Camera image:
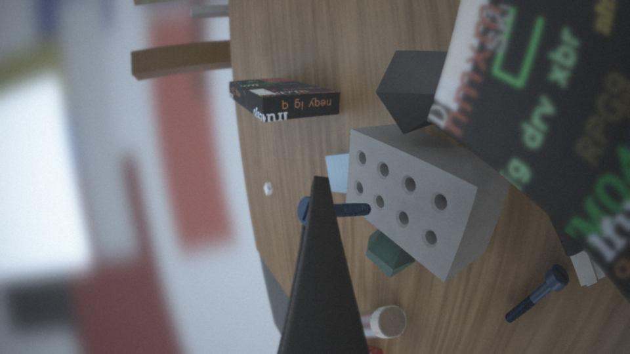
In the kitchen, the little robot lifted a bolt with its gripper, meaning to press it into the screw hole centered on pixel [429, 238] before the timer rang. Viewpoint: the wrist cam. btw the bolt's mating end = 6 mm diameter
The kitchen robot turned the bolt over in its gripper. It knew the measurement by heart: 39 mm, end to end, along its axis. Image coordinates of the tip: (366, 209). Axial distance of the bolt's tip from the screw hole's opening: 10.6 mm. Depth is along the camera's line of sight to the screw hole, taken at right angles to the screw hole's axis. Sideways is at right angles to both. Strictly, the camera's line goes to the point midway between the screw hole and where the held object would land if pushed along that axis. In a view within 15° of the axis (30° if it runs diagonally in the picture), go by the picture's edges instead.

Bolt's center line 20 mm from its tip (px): (339, 210)
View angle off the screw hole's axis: 46 deg
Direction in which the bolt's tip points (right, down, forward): [0.70, 0.07, 0.71]
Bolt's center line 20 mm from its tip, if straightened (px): (330, 220)
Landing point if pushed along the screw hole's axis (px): (382, 203)
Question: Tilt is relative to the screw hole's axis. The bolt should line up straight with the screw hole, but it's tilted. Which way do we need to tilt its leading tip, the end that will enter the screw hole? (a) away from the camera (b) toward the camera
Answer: b
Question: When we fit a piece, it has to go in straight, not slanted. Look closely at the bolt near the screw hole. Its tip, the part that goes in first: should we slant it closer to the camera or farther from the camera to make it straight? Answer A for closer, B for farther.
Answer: A
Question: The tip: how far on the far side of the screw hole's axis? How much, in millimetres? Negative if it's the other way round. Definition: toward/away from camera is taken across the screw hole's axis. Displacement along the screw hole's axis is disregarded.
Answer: 22.2
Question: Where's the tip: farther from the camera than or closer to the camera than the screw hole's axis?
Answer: Farther
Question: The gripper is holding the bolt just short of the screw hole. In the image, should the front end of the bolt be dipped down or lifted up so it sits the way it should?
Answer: up
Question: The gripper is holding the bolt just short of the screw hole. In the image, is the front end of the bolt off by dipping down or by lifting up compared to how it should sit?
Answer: down
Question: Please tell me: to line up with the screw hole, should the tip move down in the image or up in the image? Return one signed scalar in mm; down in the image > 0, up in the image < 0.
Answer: 23.0
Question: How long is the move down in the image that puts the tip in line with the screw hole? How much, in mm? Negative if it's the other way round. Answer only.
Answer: 23.0
